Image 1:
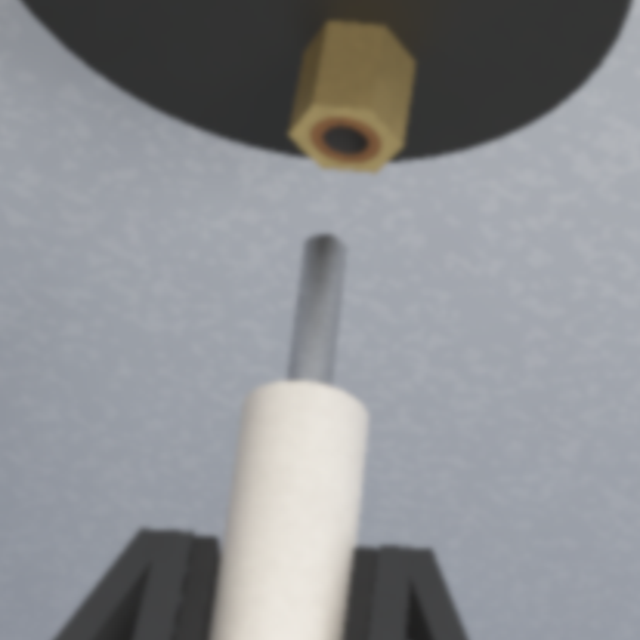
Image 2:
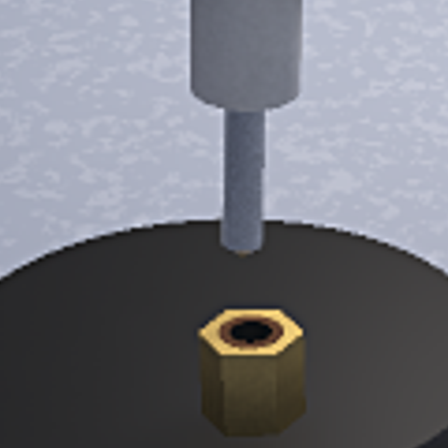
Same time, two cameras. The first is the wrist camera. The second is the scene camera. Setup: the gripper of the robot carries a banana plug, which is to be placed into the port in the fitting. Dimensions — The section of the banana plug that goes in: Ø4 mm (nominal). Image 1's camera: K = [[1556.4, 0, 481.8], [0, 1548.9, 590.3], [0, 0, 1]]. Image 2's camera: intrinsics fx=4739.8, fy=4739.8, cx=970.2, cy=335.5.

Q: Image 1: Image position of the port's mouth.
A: [345, 140]
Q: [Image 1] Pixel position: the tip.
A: [326, 242]
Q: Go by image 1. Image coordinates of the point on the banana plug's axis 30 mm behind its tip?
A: [290, 539]
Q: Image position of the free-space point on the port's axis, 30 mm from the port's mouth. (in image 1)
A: [297, 425]
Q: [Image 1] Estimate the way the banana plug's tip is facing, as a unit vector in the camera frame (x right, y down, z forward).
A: [0.06, -0.91, 0.40]
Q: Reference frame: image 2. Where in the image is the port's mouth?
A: [250, 332]
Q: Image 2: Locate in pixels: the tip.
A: [242, 248]
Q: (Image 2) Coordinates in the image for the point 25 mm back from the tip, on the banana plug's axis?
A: [246, 23]
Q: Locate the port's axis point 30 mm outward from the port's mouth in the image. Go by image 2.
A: [241, 70]
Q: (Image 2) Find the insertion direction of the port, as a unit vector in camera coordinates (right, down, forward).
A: [-0.04, 0.86, 0.50]
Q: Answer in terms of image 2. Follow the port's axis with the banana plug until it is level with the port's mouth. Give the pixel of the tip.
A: [245, 338]
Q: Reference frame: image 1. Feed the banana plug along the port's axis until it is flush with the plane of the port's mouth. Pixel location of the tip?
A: [342, 148]
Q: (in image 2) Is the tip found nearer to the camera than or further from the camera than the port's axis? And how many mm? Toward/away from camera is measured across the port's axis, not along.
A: nearer, 1.2 mm
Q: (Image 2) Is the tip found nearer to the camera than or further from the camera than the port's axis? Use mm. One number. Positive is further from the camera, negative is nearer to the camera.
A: -1.2
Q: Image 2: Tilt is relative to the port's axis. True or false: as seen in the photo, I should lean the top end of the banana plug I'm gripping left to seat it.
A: True
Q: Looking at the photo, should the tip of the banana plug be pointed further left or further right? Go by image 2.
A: It should be pointed further right.
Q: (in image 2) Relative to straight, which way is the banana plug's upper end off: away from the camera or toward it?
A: Its upper end is off away from the camera.
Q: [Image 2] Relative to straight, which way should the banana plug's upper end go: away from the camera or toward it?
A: Its upper end should go toward the camera.
